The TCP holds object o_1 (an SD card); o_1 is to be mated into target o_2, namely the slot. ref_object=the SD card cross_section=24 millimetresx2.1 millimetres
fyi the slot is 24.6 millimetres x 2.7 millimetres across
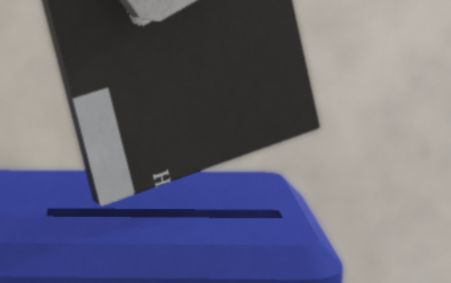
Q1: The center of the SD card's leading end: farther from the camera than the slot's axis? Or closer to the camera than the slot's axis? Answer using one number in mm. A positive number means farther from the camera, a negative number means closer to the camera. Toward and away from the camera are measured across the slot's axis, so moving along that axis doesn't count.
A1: -5.9
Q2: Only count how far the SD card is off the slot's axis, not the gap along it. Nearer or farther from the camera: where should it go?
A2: farther
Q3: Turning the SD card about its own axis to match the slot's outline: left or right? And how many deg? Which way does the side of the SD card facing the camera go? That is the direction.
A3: Left, 22°
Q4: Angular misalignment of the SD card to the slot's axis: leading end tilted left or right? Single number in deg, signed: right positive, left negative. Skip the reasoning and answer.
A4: 14
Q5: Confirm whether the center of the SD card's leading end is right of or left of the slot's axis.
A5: Right
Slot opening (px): [163, 213]
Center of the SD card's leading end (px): [210, 164]
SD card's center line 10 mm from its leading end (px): [187, 65]
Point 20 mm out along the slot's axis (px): [165, 23]
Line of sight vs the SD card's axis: 74°
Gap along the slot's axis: 7.1 mm
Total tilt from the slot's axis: 14°
